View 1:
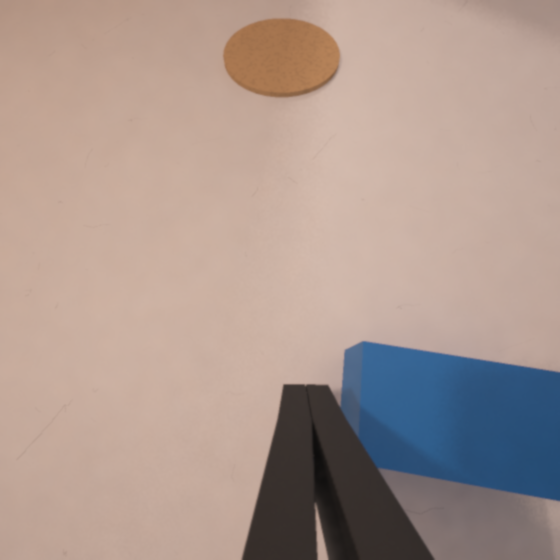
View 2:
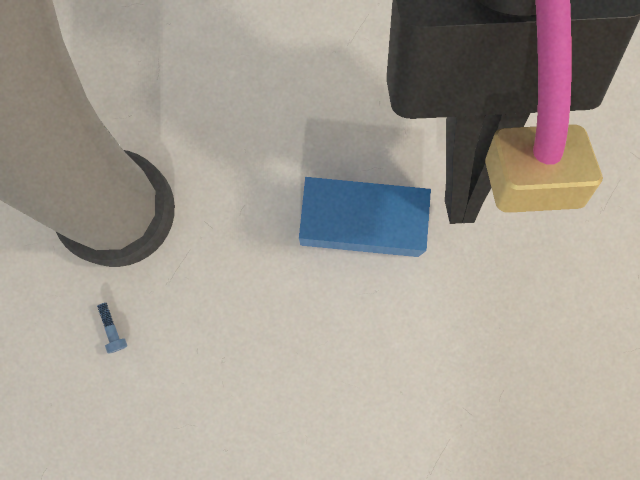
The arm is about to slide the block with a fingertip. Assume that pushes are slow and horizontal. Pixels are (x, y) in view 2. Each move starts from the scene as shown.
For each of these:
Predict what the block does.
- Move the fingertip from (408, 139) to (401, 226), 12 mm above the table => It slides, and turns clockwise by about 35° (seen from above).
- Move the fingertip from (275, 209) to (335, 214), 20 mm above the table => It slides along with almost no turn.
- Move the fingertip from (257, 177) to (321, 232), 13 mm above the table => It slides, and turns counterclockwise by about 10° (seen from above).
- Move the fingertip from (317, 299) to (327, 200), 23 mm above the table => It slides, and turns clockwise by about 50° (seen from above).
